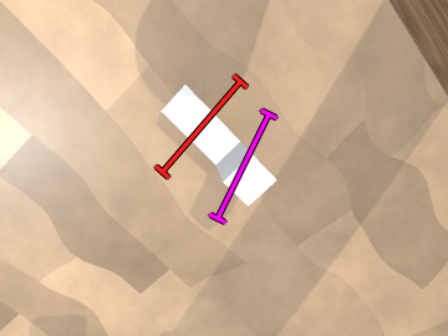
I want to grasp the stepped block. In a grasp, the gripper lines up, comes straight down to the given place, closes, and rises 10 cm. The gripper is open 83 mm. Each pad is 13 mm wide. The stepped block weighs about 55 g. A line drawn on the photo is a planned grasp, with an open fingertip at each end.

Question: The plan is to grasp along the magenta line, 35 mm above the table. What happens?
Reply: It's held firmly, and lifts cleanly.
